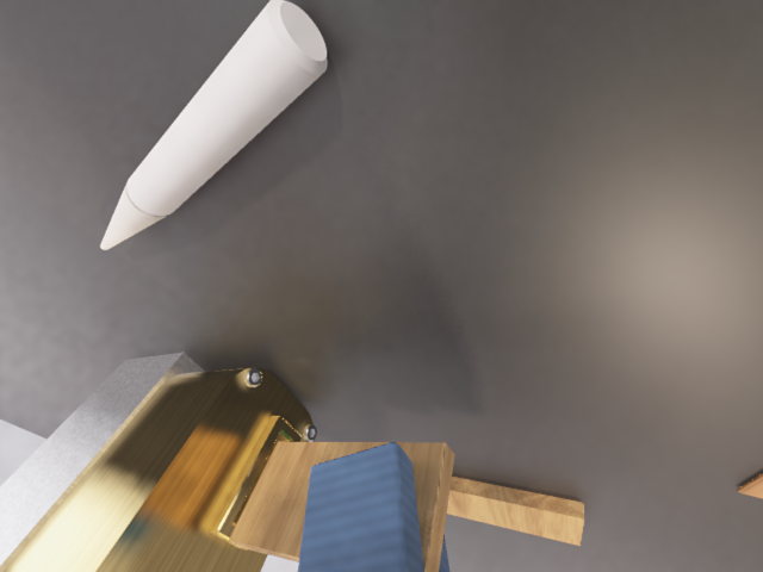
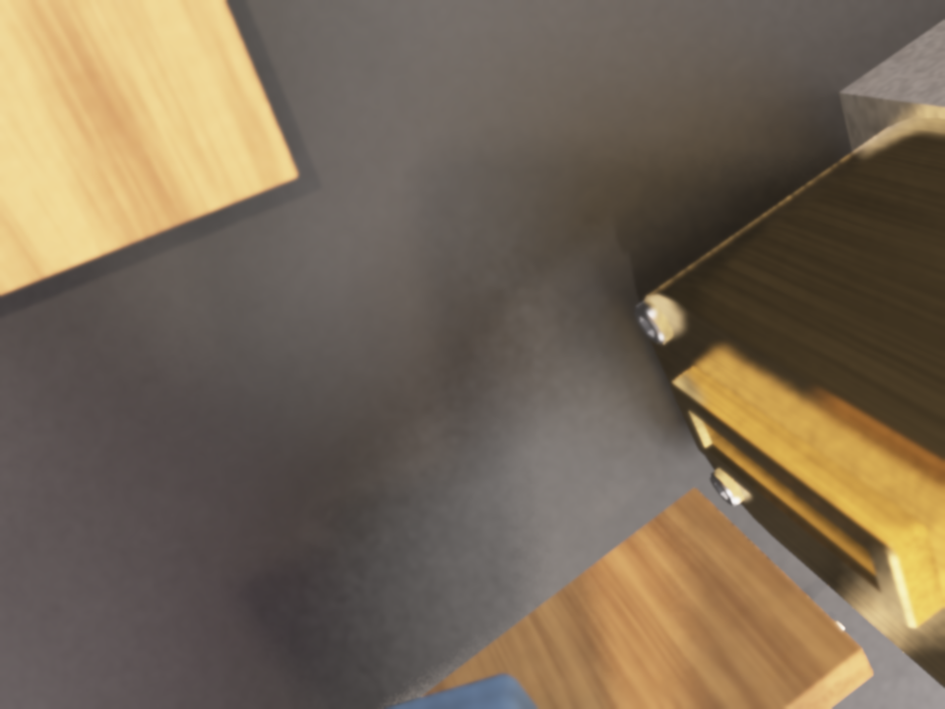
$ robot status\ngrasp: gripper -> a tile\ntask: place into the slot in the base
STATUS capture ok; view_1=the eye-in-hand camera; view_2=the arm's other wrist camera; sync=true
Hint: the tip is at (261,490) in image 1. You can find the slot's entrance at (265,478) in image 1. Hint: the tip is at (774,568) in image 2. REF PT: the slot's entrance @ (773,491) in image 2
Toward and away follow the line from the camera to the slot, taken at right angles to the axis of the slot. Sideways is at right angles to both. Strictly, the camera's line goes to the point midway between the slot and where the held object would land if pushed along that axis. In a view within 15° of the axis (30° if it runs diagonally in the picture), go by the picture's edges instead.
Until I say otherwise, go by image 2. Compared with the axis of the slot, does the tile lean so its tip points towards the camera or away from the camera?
towards
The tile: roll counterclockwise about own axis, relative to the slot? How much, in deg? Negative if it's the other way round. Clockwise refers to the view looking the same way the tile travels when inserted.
0
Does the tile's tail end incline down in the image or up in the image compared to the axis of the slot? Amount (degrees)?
down, 1 degree
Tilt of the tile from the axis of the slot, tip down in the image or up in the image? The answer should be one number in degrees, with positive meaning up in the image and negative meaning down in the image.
1
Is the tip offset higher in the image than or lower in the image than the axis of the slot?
lower
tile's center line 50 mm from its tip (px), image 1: (438,511)
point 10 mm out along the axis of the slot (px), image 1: (291,482)
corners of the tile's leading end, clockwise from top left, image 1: (277,441), (287,450), (241,547), (228,540)
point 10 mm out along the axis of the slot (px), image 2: (693,549)
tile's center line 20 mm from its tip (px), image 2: (610,694)
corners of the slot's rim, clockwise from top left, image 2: (694,417), (863,551), (873,584), (707,446)
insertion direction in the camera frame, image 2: [0.82, -0.57, 0.07]
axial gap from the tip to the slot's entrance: 0.0048 m
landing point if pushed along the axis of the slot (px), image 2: (813,539)
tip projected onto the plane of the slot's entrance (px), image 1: (248,488)
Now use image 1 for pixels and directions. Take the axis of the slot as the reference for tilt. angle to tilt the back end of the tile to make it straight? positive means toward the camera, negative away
-3°
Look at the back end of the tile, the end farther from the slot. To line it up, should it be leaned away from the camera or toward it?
Away
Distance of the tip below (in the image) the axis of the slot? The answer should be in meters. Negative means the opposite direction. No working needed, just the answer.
0.0030
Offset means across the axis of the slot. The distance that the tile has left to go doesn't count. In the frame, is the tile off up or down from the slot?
down
